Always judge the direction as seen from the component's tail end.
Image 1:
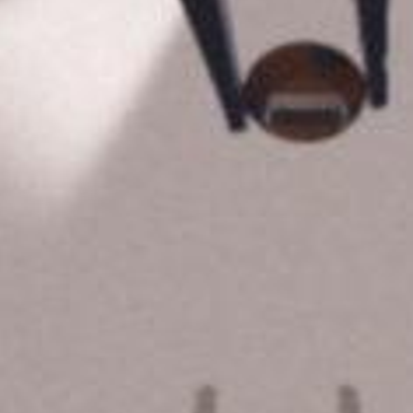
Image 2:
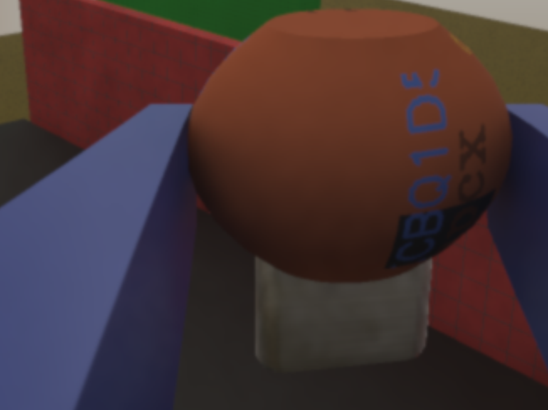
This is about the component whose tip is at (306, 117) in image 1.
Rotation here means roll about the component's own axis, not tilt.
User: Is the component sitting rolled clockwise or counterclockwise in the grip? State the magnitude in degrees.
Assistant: Counterclockwise, 10°
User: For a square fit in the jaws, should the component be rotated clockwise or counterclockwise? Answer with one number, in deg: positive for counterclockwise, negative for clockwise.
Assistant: -10
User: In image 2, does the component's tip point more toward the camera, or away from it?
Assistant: Away
